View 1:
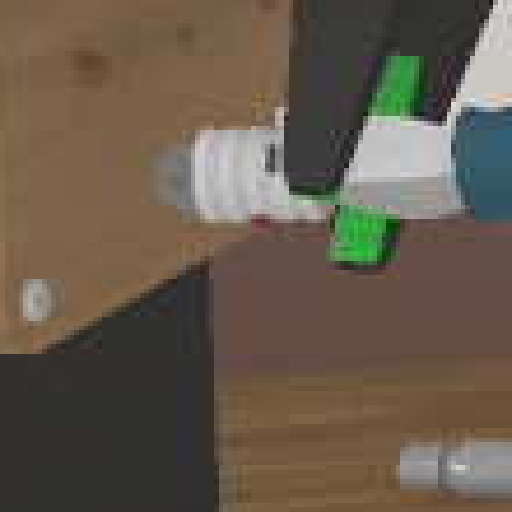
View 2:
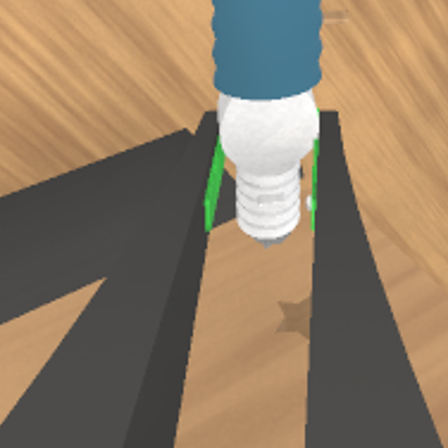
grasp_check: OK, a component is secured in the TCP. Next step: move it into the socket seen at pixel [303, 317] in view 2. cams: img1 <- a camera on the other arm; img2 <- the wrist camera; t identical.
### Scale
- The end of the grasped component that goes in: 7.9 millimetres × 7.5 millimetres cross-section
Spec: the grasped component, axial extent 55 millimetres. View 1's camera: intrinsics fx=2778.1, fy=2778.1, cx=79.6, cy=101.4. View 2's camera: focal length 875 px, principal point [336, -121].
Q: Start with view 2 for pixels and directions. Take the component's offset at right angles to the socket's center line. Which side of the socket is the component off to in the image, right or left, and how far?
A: Left, 5.6 mm

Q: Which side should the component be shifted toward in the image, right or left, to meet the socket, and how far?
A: Right, 5.6 mm

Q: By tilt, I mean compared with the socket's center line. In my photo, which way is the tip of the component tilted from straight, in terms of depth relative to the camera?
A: Away from the camera

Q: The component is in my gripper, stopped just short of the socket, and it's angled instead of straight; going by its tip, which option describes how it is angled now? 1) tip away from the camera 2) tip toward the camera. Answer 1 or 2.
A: 1

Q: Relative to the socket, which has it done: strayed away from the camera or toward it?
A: away

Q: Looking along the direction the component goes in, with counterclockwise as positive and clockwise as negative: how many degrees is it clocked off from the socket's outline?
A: -26°
